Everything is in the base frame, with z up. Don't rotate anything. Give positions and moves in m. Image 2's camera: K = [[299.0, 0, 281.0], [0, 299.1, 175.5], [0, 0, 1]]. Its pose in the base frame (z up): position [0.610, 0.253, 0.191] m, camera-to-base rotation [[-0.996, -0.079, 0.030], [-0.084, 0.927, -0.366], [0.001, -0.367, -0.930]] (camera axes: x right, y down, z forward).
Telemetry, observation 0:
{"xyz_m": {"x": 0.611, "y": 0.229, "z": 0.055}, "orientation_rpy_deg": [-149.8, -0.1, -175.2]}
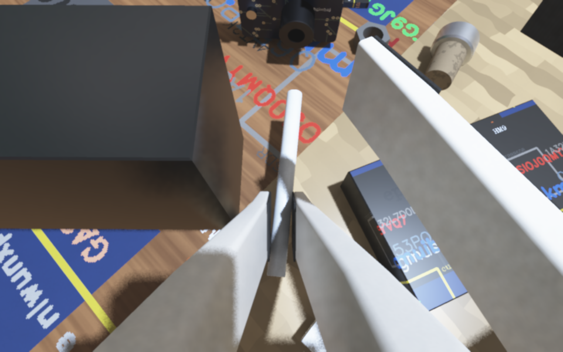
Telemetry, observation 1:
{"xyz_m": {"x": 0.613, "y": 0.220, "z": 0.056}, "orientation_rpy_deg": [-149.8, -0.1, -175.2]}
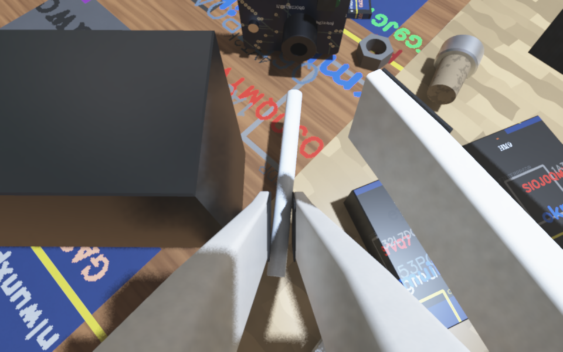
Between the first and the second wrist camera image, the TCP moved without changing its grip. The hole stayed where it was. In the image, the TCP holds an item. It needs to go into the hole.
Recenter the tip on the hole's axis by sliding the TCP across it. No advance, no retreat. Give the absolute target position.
{"x": 0.613, "y": 0.220, "z": 0.052}
